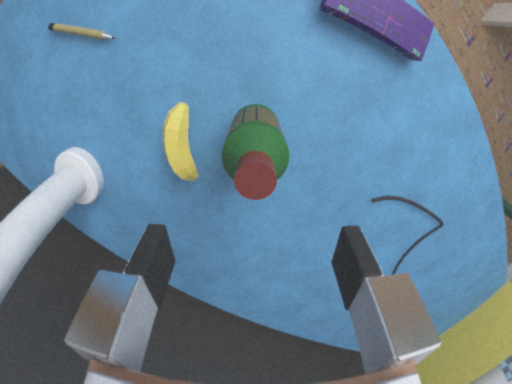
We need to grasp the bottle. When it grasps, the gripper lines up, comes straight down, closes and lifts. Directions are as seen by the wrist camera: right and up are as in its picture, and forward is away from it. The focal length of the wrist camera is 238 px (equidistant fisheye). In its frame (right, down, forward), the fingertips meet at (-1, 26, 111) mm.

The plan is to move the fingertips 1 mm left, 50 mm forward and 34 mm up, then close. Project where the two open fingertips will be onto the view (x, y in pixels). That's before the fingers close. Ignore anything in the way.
(194, 180) and (312, 181)

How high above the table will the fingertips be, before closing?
130 mm

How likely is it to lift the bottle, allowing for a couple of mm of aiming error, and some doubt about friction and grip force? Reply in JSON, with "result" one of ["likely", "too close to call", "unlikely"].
{"result": "likely"}

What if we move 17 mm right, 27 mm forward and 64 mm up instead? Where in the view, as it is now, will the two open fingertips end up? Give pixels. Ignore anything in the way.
(214, 128) and (346, 132)

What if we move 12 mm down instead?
(172, 268) and (334, 269)
